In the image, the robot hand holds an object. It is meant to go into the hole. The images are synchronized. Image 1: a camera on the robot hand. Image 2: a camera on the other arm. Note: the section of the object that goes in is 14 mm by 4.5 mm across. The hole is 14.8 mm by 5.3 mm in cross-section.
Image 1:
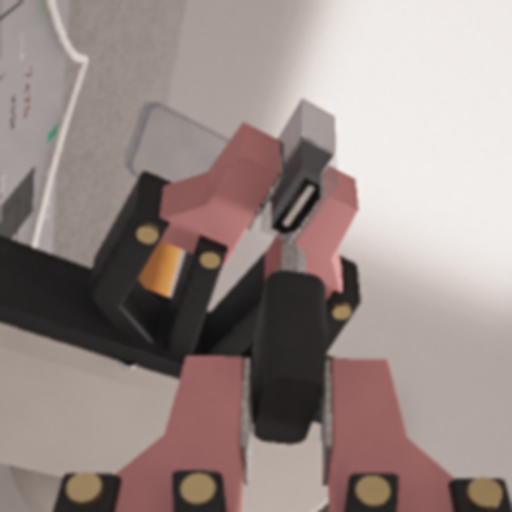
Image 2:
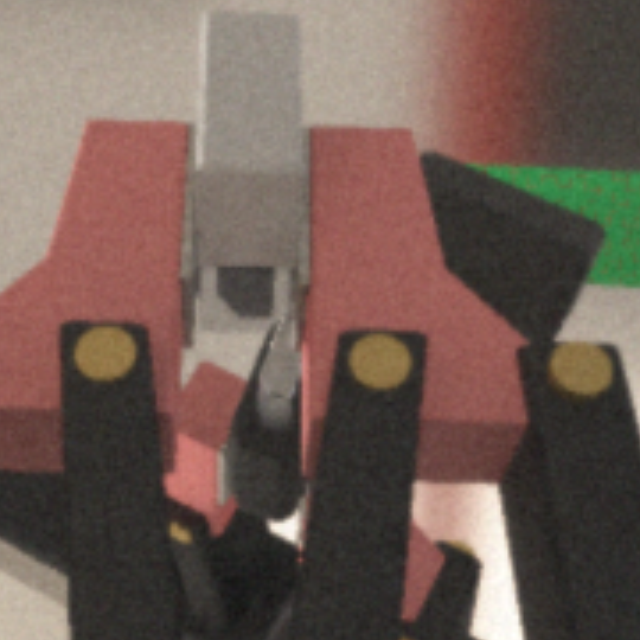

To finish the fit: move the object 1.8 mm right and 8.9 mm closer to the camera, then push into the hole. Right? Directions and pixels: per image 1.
Not yet. That move goes the wrong way. Turn the object 19° clockwise, as seen from its back end. Shift the object 1.8 mm right and 8.9 mm farther from the camera. Then guide it straight in.
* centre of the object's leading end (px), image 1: [288, 274]
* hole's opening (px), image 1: [298, 209]
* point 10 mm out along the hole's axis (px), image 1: [298, 242]
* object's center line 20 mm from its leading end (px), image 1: [287, 361]
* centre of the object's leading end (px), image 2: [290, 346]
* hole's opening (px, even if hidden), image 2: [245, 254]
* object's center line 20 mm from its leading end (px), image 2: [283, 426]
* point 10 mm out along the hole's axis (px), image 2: [243, 310]
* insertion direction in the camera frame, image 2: [0.01, -0.58, -0.82]
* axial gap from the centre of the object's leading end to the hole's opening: 28.1 mm
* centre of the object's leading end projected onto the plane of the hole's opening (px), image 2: [303, 200]
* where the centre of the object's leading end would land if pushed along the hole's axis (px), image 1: [289, 172]
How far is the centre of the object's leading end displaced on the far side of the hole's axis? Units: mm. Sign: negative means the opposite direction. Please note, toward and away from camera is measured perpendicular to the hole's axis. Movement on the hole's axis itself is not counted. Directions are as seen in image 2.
7.2
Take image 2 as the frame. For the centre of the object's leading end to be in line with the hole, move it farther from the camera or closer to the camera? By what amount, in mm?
7.2 mm closer
